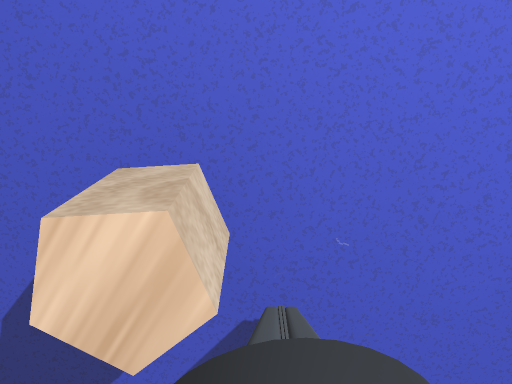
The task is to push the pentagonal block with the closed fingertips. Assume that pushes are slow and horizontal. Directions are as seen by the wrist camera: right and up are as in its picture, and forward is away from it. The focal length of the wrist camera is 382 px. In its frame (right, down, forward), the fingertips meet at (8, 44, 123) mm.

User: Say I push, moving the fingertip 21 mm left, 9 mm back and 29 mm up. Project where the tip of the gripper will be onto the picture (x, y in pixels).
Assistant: (211, 239)

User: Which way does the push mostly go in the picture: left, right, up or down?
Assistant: up

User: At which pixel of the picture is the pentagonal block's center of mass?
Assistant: (146, 247)

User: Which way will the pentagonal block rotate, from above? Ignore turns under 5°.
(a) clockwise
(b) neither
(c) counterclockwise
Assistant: c
